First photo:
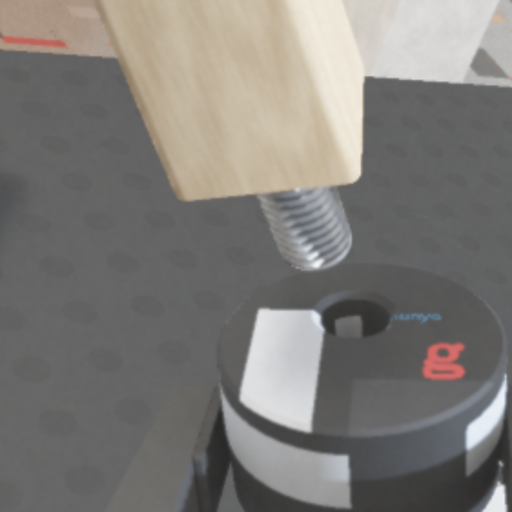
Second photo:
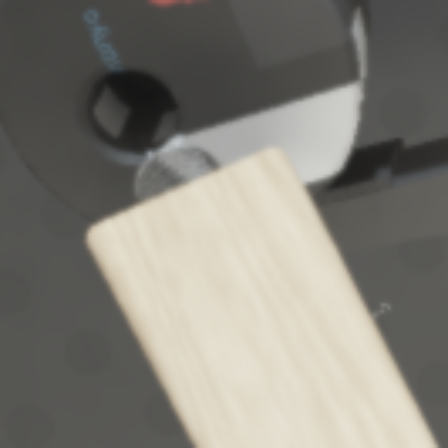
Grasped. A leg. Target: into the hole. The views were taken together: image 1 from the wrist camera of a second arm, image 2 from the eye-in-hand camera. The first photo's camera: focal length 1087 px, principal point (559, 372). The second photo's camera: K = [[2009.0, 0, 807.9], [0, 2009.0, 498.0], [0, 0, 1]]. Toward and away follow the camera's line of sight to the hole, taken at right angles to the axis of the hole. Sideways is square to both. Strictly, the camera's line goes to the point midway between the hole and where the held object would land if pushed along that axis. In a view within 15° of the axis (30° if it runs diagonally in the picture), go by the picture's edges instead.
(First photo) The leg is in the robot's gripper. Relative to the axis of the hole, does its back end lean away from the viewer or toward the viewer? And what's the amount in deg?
16° toward
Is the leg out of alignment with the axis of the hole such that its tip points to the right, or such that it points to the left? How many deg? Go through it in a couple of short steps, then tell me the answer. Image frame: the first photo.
Tip at (317, 245)
30 mm back along its center line: (252, 72)
If it were straight, that would be at (303, 30)
The difference has a component of 51.1 px to the left
At about 8.85 px/mm, that's 51.1 / 8.85 = 5.8 mm
Its back end leans asin(5.8 / 30) = 11° that way, so its tip points to the right
Answer: 11° right
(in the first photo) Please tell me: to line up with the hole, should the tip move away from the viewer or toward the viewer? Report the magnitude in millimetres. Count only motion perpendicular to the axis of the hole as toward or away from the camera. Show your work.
The first photo: tip at (317, 245), hole at (354, 313)
The second photo: tip at (179, 183), hole at (131, 115)
Let g be the gap along the axis, d the offset away from the first photo's camera, and s the offset to the right in the first photo
s ≈ -4.7 mm
In the first photo it looks 9.4 mm out along the axis: 0.82 g + 0.58 d + 0.01 s = 9.4
In the second photo it looks 7.3 mm across the axis (right is positive): -0.63 d - 0.78 s = 7.3
Solving: g = 15.6 mm, d = -5.8 mm
Answer: 5.8 mm away
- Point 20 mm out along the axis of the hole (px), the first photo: (349, 195)
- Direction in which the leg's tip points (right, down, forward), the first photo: [0.06, 0.56, 0.83]
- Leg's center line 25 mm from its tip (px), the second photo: (233, 286)
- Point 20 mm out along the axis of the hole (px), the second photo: (103, 181)
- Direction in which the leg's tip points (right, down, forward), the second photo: [-0.45, -0.54, 0.72]
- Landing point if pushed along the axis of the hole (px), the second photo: (197, 131)
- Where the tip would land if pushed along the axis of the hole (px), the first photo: (323, 337)
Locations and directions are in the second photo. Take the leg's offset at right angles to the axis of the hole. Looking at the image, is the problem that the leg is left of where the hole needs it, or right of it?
It's right of it.
